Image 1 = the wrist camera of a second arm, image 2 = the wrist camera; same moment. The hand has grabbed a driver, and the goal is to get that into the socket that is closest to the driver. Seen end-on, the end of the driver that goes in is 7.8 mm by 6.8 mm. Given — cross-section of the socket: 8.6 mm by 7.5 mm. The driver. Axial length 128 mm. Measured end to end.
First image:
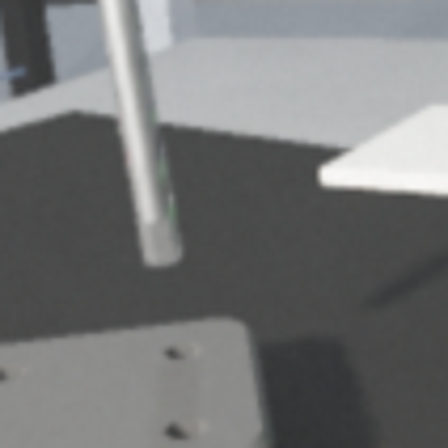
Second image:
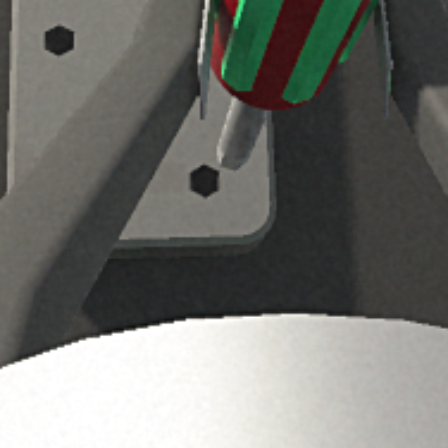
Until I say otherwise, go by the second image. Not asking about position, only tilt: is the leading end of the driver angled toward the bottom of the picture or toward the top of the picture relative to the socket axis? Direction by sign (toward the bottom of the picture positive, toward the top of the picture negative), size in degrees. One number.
2
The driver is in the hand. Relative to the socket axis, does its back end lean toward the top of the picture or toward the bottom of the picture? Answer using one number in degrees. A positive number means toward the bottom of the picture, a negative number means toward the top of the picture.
-2
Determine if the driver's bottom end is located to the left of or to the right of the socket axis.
Right
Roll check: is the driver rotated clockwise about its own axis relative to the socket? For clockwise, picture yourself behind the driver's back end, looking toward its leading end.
No
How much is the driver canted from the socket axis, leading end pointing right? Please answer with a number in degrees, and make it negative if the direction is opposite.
-1
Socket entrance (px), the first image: (183, 351)
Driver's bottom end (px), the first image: (164, 261)
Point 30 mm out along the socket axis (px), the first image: (165, 215)
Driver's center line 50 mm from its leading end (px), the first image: (121, 20)
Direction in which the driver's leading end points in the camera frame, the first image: [0.13, 0.94, 0.32]
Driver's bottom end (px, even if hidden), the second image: (231, 155)
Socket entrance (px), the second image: (205, 180)
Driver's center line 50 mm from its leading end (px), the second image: (259, 82)
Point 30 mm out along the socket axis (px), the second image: (214, 150)
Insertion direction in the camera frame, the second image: [-0.14, 0.35, 0.93]
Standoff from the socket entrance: 18.6 mm
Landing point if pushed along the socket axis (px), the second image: (225, 174)
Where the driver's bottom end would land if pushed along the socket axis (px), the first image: (175, 342)
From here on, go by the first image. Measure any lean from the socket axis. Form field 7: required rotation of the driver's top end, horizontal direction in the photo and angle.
Right, 2°
